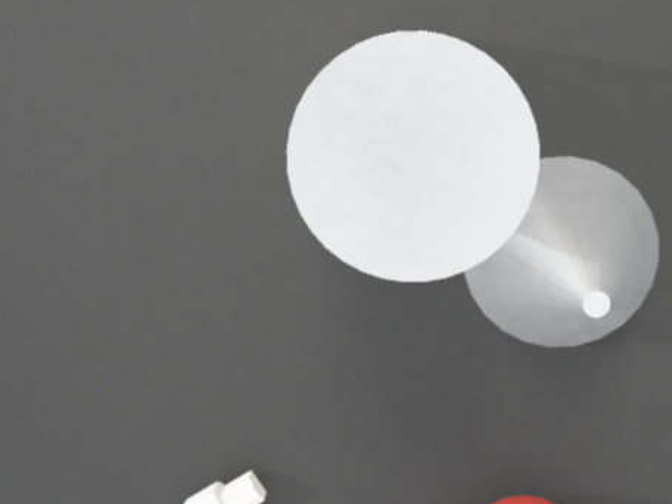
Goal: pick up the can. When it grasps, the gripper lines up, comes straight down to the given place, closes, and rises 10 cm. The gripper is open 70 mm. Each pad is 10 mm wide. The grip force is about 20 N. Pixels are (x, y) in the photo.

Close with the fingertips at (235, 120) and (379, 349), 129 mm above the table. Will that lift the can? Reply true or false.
false
